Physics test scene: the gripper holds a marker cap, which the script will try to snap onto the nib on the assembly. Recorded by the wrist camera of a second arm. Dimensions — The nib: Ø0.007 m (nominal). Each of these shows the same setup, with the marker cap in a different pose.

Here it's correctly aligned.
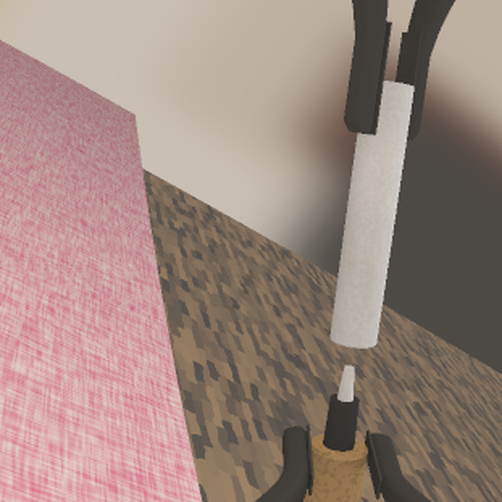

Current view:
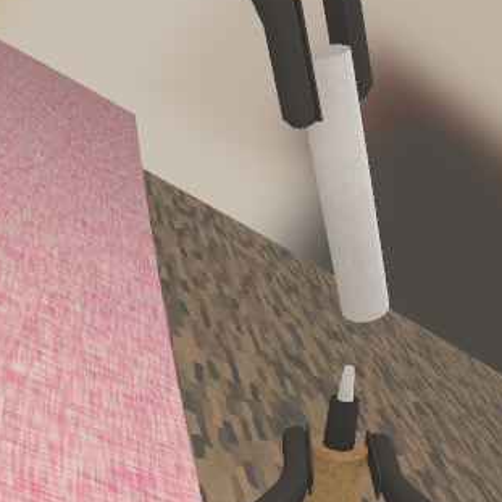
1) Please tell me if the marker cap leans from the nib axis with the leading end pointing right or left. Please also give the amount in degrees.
right, 15°
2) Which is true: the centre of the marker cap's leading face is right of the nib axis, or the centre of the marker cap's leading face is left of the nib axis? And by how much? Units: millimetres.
right, 2 mm
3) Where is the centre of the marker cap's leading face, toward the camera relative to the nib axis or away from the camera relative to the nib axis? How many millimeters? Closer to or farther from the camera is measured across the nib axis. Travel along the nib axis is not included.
toward, 1 mm
